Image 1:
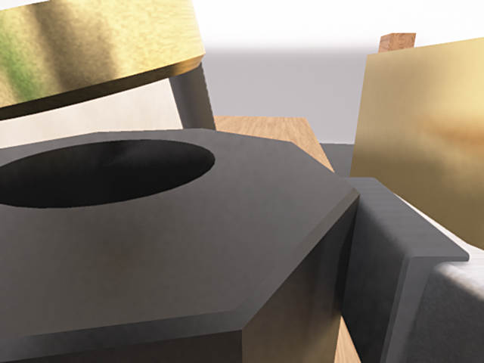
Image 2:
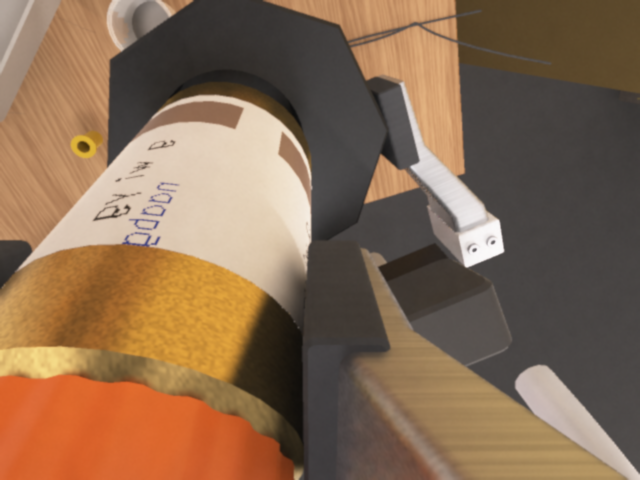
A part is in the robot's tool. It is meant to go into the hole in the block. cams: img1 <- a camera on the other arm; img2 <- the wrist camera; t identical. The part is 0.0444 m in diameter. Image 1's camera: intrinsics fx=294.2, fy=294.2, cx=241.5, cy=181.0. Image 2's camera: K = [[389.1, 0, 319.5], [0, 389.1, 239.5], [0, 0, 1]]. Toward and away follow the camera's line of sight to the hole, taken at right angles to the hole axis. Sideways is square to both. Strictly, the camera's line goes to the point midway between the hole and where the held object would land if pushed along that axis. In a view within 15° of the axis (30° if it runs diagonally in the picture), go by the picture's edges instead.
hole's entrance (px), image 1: [111, 162]
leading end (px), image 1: [101, 88]
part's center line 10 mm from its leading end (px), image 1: [79, 35]
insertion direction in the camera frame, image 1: [0.00, 0.93, 0.36]
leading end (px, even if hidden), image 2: [232, 161]
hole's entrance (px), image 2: [233, 147]
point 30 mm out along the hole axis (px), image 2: [230, 180]
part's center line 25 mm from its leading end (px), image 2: [214, 210]
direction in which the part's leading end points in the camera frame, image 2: [-0.01, -0.62, 0.79]
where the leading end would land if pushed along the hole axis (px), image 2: [233, 146]
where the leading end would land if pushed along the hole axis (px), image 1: [113, 162]
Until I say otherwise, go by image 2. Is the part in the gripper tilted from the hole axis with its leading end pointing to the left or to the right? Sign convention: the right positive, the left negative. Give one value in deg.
7
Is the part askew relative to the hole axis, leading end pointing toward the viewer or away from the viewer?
toward
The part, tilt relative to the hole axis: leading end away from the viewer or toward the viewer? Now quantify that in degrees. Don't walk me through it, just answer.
toward, 11°
